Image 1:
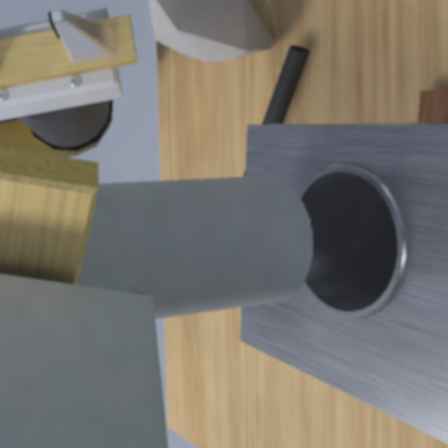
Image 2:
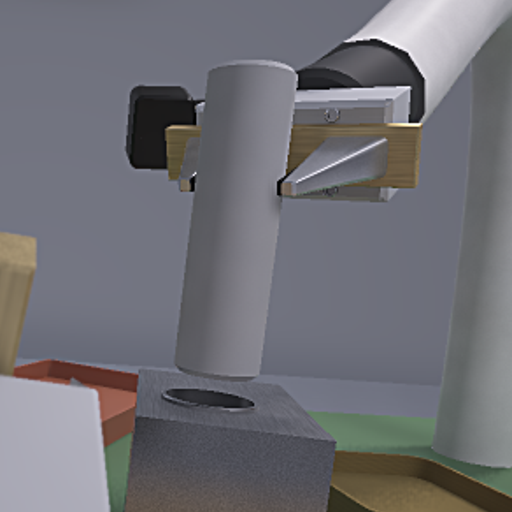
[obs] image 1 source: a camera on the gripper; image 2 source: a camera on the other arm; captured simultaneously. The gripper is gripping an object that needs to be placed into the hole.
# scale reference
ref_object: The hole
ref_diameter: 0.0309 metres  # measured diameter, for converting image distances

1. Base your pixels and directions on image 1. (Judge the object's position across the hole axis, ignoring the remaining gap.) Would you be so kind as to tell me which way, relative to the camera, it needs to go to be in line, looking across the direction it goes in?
Toward the camera

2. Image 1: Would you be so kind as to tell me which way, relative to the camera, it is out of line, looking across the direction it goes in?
Away from the camera

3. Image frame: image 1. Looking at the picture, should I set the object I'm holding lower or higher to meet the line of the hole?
lower
